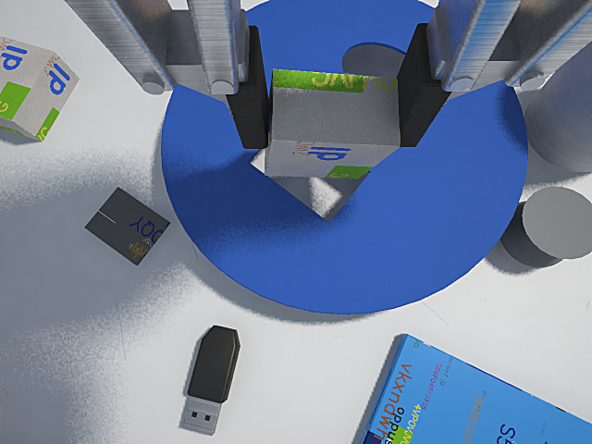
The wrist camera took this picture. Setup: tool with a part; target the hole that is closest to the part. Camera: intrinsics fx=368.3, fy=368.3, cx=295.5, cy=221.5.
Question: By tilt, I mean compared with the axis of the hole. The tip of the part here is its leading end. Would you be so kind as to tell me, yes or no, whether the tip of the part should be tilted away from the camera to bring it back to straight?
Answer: No
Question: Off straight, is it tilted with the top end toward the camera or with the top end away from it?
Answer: Top toward
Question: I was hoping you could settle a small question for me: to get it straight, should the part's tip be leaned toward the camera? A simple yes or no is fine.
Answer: Yes
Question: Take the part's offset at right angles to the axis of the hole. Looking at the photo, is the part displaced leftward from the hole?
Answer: No
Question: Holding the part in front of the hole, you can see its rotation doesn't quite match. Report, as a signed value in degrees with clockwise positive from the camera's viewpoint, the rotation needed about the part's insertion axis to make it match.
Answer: +39 degrees
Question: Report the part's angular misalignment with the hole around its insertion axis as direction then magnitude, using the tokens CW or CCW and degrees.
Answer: CCW 39
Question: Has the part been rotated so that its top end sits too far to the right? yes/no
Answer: yes
